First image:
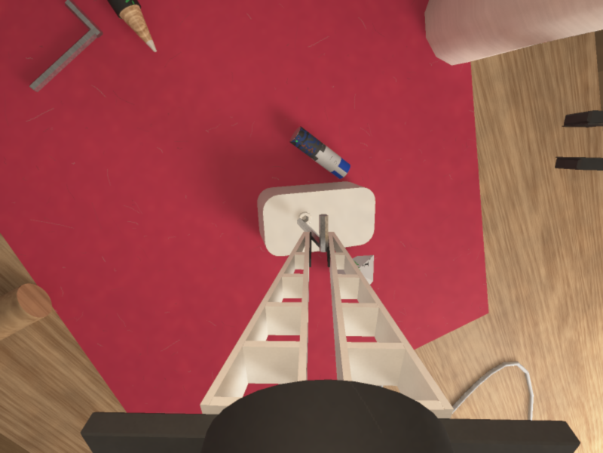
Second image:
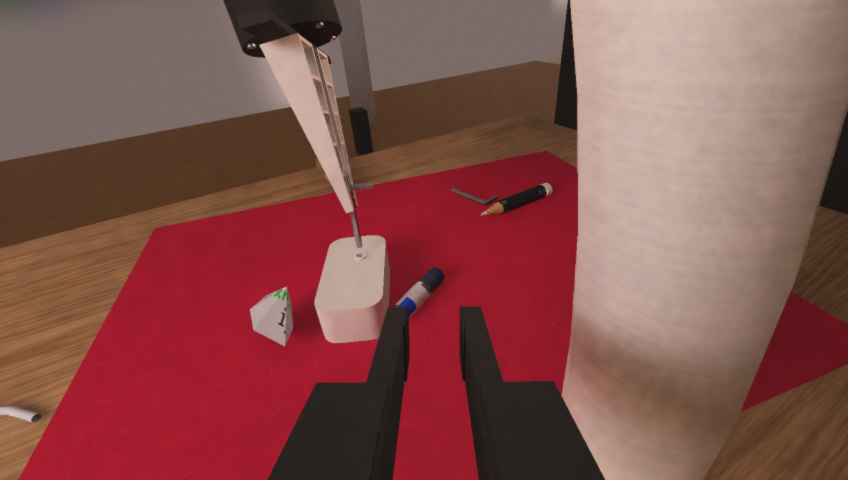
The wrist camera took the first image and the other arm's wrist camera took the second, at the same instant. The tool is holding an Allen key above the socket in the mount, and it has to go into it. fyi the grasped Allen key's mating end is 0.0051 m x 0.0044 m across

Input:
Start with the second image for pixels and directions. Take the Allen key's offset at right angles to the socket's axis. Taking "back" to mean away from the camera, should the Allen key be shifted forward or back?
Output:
forward
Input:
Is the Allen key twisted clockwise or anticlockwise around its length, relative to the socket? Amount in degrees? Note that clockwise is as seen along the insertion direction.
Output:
Unclear from this view: somewhere between 26 degrees clockwise and 9 degrees anticlockwise. A closer look or another angle would help.
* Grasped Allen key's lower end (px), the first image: (299, 221)
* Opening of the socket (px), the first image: (305, 219)
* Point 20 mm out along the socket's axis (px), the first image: (313, 226)
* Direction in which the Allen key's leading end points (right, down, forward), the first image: [-0.28, -0.28, 0.92]
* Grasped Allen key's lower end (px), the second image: (359, 246)
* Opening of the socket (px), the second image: (360, 255)
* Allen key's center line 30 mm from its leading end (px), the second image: (352, 213)
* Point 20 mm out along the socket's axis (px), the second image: (355, 233)
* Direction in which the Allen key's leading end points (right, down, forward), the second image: [0.06, 0.84, 0.55]
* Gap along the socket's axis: 4.2 mm
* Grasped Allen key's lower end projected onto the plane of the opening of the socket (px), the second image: (360, 251)
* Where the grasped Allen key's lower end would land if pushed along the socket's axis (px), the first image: (298, 219)
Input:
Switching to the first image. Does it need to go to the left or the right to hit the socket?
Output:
right
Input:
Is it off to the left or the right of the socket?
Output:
left
